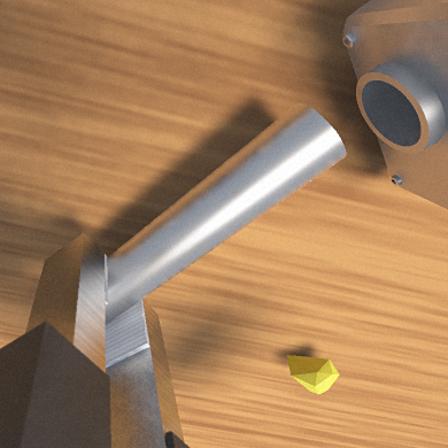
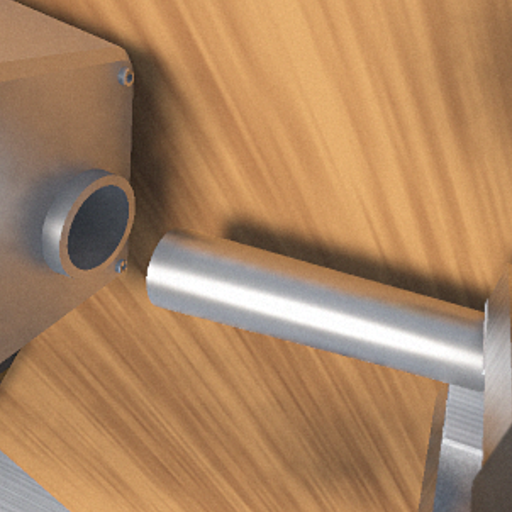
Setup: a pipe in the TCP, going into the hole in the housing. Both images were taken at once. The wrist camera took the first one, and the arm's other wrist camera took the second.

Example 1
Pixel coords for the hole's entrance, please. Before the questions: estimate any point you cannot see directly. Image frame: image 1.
(389, 114)
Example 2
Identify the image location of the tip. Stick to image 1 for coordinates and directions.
(319, 131)
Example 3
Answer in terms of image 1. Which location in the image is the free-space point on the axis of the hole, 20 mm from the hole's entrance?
(315, 159)
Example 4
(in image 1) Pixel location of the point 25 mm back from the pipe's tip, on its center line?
(243, 188)
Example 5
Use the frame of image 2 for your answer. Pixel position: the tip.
(171, 267)
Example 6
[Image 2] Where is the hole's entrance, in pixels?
(100, 228)
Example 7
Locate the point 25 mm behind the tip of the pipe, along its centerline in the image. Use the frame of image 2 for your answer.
(270, 294)
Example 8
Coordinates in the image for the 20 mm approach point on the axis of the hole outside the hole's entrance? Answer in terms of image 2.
(186, 259)
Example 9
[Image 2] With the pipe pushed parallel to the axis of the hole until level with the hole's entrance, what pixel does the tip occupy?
(108, 244)
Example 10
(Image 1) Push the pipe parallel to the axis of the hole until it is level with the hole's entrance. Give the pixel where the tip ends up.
(376, 94)
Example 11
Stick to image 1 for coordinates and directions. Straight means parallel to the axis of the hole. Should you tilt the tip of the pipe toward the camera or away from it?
away
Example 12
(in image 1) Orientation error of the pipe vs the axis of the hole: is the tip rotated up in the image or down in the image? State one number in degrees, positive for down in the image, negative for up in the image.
-5
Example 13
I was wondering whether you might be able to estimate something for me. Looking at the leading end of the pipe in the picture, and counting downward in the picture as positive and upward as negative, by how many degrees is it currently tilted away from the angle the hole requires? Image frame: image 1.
-5°
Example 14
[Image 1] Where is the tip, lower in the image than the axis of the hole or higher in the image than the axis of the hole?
higher
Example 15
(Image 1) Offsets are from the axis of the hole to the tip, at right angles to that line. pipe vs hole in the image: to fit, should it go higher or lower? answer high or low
low
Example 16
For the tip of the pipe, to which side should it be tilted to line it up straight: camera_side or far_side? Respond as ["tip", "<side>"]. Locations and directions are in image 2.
["tip", "camera_side"]
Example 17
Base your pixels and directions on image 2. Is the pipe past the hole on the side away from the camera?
Yes
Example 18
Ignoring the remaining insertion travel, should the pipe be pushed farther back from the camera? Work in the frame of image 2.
No.
